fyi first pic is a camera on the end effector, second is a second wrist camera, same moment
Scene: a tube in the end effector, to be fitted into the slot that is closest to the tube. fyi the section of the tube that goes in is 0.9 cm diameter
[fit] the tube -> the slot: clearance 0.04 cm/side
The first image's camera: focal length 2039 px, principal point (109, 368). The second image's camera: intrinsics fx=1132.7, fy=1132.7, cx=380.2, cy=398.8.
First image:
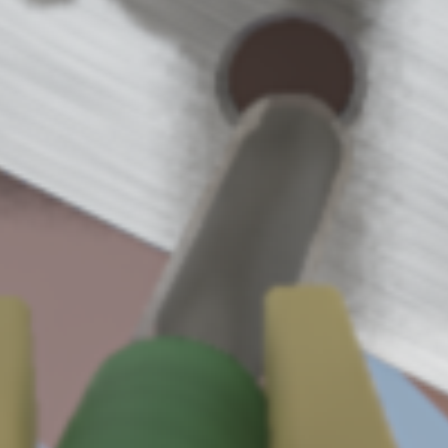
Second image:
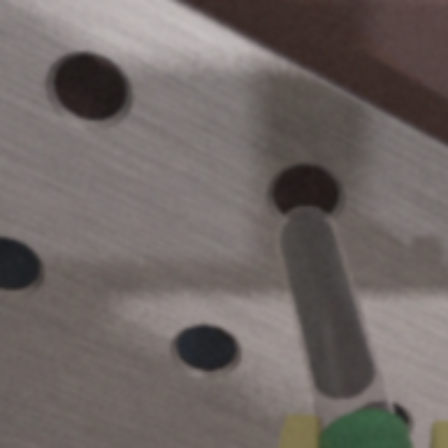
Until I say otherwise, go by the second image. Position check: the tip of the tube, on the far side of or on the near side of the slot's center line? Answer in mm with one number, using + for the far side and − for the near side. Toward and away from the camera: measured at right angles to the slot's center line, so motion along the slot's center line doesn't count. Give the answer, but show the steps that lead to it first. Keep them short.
The second image: tip at (304, 230), slot at (305, 198)
The first image: tip at (294, 147), slot at (291, 83)
Let g be the gap along the axis, d the offset away from the second image's camera, and s the offset to the right in the second image
s ≈ -0.1 mm
In the second image it looks 4.5 mm out along the axis: 0.53 g + 0.85 d = 4.5
In the first image it looks 4.6 mm out along the axis: 0.35 g - 0.94 d - 0.06 s = 4.6
Solving: g = 10.2 mm, d = -1.1 mm
So: -1.1

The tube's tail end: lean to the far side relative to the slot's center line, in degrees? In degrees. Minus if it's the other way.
1

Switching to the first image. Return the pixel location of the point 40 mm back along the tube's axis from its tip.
(187, 402)

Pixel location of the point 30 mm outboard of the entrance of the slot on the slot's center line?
(297, 249)

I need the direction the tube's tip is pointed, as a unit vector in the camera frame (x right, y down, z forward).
[0.23, -0.45, 0.86]

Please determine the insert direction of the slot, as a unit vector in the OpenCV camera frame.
[0.07, -0.48, 0.88]

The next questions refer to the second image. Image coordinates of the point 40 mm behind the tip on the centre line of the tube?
(358, 427)

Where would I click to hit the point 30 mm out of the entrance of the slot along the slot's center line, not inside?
(304, 323)

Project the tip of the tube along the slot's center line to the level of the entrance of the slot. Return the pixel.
(305, 192)

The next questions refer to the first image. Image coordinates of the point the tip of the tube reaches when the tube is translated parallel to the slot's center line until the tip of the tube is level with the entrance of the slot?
(292, 97)
